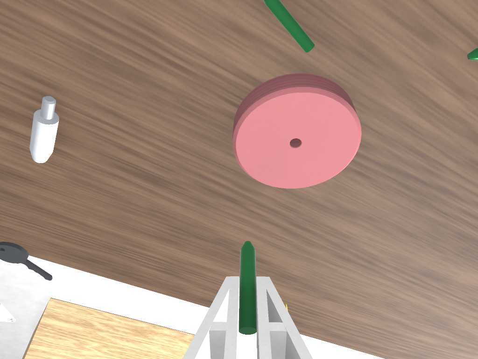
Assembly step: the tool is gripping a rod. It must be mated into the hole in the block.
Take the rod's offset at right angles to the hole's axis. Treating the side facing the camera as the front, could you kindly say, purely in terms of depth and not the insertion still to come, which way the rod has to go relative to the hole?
Toward the back
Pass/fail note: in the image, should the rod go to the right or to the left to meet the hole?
To the right
